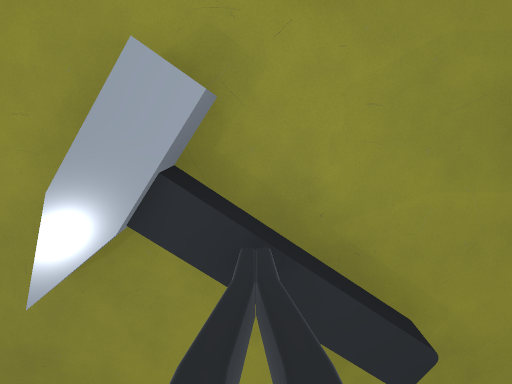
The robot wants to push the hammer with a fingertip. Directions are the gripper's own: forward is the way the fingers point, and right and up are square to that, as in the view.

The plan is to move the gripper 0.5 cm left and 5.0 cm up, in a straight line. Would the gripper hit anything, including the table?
No.
